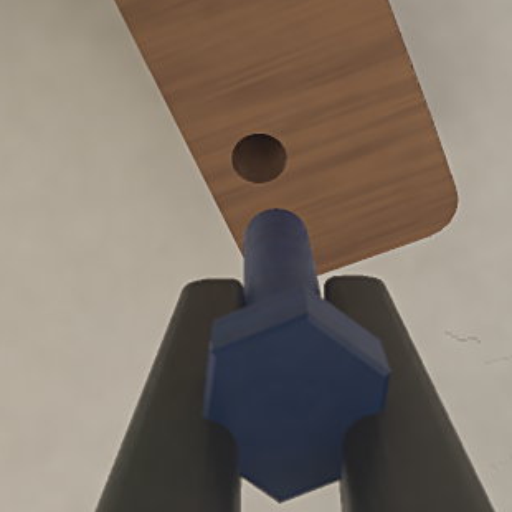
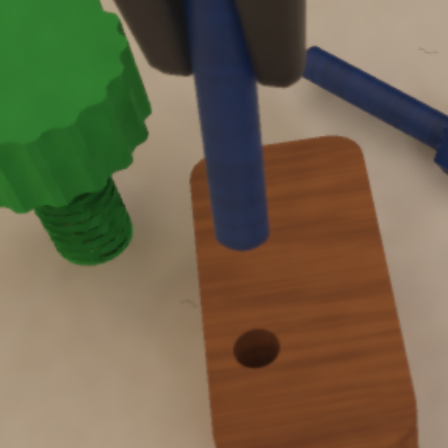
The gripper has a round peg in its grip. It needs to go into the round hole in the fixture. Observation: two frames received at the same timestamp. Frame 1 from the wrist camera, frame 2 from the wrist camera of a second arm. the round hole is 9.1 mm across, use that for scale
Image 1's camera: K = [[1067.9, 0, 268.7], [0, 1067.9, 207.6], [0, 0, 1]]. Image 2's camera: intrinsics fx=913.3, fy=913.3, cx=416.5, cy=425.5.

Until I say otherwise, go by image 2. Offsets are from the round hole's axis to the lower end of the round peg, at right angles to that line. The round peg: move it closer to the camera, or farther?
Closer
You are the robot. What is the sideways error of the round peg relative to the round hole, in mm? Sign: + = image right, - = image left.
+3 mm
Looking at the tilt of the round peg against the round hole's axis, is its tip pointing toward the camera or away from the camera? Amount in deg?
13° toward
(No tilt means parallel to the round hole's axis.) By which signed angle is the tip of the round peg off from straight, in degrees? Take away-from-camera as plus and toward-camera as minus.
-13°
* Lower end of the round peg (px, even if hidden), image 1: (276, 237)
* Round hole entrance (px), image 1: (259, 158)
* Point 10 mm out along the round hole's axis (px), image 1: (259, 187)
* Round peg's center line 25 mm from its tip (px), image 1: (281, 294)
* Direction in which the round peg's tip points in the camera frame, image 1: [-0.02, -0.23, 0.97]
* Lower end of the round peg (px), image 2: (243, 238)
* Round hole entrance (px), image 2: (256, 348)
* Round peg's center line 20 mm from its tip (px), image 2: (230, 127)
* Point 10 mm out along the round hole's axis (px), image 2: (247, 318)
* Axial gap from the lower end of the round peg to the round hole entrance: 30 mm
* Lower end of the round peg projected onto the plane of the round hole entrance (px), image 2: (272, 339)
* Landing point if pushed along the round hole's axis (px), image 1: (273, 144)
